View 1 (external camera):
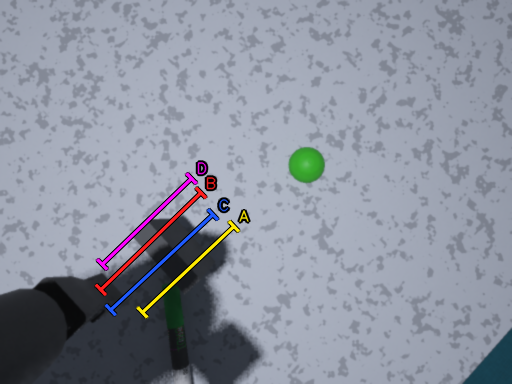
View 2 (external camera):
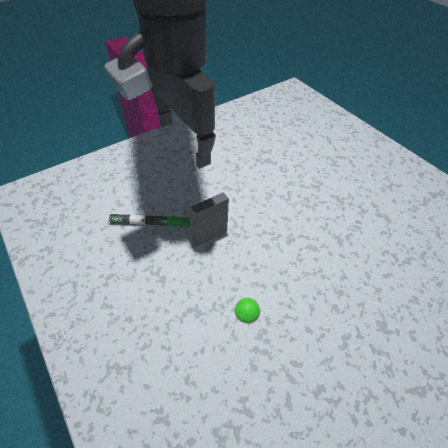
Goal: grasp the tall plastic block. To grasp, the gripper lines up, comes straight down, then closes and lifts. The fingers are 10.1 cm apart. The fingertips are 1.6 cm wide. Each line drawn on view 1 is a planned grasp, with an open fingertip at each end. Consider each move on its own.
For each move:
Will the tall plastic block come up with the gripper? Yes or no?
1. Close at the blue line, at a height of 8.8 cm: No
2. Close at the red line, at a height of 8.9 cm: No
